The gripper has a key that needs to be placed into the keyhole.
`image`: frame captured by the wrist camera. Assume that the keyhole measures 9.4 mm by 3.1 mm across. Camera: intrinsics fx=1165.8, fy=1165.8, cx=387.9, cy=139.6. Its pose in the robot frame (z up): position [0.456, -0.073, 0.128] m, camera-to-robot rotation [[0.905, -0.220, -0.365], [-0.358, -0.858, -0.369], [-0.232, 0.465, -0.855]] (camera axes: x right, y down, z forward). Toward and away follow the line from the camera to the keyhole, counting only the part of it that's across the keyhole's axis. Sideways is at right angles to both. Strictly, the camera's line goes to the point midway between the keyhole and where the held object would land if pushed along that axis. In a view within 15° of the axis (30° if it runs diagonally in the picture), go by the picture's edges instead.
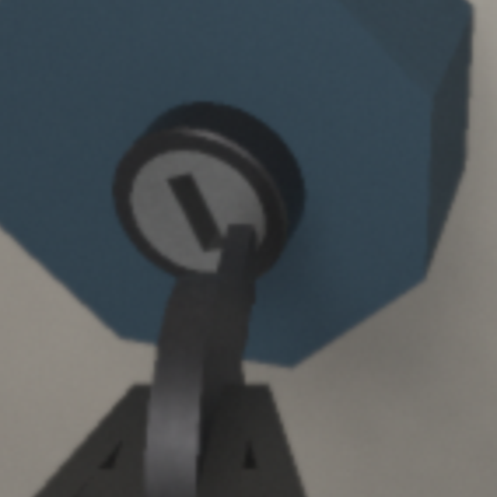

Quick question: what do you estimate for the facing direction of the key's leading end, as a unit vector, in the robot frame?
[-0.24, 0.02, -0.97]

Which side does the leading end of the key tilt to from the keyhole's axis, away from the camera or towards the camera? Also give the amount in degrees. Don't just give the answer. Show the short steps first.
Leading end at [245, 246]
30 mm back along its center line: [204, 433]
If it were straight, that would be at [123, 444]
The difference has a component of 45.0 px towards the camera
At about 8.5 px/mm, that's 45.0 / 8.5 = 5.3 mm
Its back end leans asin(5.3 / 30) = 10° that way, so its leading end points away from the camera
=> Away, 10 deg

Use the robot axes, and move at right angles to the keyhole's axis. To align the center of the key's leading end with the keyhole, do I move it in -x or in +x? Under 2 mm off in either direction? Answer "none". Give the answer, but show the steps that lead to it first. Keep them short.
Move right ≈ -6.1 mm, along [0.60, -0.80, 0.00]
Move away from the camera ≈ 0.2 mm, along [-0.80, -0.60, 0.00]
x: -6.1 × 0.6 + 0.2 × -0.8 = -3.8 mm
=> -x

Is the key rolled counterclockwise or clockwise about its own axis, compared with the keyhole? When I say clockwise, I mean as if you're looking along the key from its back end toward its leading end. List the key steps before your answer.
Across its leading end, its midline runs from [234, 246] to [257, 246]
Matched to the keyhole, that would run from [235, 250] to [256, 243]
So it's rolled about 21° clockwise
=> Clockwise

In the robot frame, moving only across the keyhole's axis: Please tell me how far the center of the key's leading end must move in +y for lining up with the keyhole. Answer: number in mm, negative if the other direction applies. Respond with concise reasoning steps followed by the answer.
Move right ≈ -6.1 mm, along [0.60, -0.80, 0.00]
Move away from the camera ≈ 0.2 mm, along [-0.80, -0.60, 0.00]
y: -6.1 × -0.8 + 0.2 × -0.6 = 4.8 mm
=> 4.8

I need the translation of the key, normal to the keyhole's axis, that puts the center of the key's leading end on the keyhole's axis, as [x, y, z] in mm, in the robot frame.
[-3.8, 4.8, 0.0]

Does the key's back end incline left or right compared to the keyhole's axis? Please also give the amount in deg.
Right, 9 deg

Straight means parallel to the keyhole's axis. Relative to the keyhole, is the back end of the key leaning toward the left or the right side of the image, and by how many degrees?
Toward the right side, 9 degrees
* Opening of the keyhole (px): [197, 213]
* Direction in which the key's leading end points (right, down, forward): [0.00, -0.42, 0.91]
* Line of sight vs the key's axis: 31 deg
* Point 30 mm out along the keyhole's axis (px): [62, 401]
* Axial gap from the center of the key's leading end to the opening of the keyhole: 0.5 mm
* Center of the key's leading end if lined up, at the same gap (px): [195, 215]
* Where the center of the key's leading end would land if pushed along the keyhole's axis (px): [247, 244]
